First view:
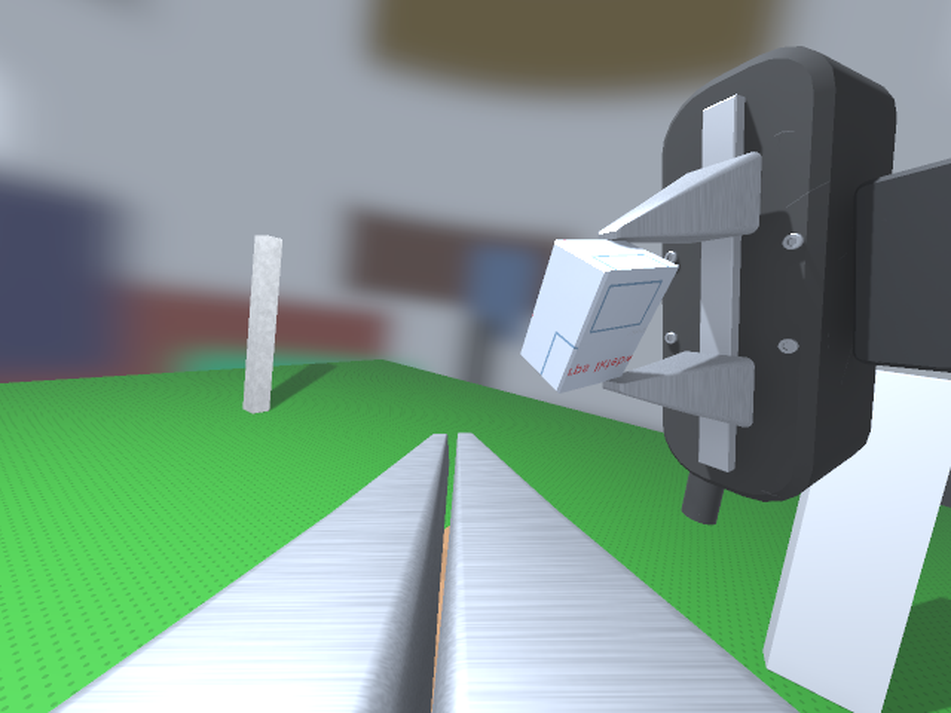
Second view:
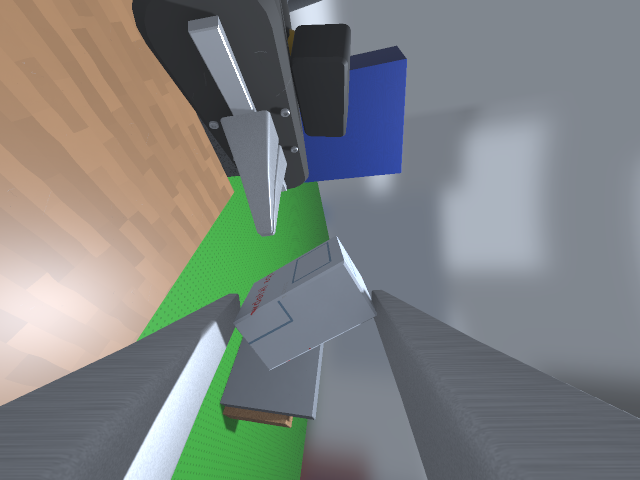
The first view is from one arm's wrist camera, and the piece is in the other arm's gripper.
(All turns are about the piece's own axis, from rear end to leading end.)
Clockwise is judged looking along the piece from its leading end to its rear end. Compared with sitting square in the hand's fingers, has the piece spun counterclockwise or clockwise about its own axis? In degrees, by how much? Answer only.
Clockwise, 29°
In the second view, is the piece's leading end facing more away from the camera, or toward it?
Away
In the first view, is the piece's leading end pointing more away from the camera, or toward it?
Toward
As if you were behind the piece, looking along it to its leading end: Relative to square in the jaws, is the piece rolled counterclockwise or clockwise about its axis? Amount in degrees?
Counterclockwise, 29°
